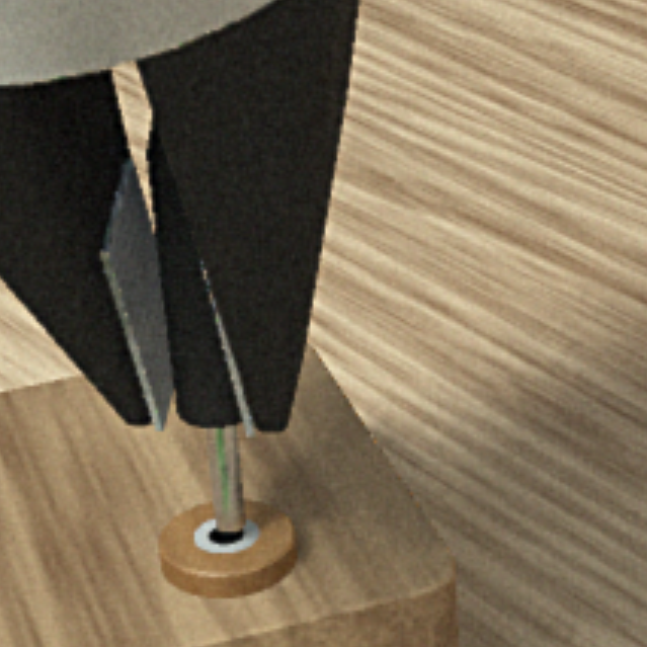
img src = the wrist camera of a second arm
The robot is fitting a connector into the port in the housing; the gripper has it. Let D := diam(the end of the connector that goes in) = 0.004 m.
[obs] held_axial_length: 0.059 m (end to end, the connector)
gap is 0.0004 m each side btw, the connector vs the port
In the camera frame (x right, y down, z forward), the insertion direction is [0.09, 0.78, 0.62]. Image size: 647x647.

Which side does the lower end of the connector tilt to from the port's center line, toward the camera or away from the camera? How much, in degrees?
0.1° toward
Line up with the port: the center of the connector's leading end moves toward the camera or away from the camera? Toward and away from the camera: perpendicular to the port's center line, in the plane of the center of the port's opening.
away
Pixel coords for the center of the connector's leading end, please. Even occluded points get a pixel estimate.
(231, 527)
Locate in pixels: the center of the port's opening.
(226, 535)
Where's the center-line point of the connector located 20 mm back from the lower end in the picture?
(216, 392)
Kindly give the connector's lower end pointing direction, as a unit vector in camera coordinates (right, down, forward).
[0.09, 0.78, 0.61]
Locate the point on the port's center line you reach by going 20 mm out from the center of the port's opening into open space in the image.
(212, 401)
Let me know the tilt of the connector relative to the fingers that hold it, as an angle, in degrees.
21.5
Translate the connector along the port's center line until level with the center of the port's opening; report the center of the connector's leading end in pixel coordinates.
(232, 539)
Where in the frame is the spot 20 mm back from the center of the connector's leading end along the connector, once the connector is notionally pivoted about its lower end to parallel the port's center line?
(217, 392)
